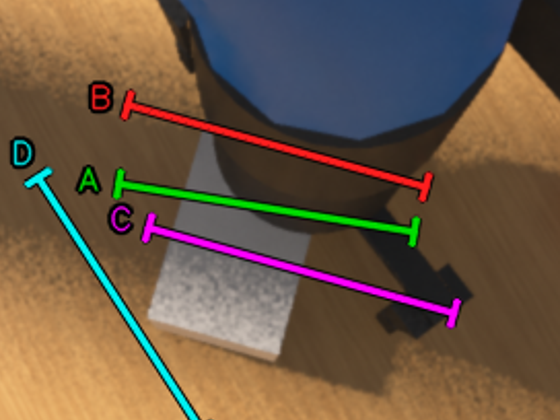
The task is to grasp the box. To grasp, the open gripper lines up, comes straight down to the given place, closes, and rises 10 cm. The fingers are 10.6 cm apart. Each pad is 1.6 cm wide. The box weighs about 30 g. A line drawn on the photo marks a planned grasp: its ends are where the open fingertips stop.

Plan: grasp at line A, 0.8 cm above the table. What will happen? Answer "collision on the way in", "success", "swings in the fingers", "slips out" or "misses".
success
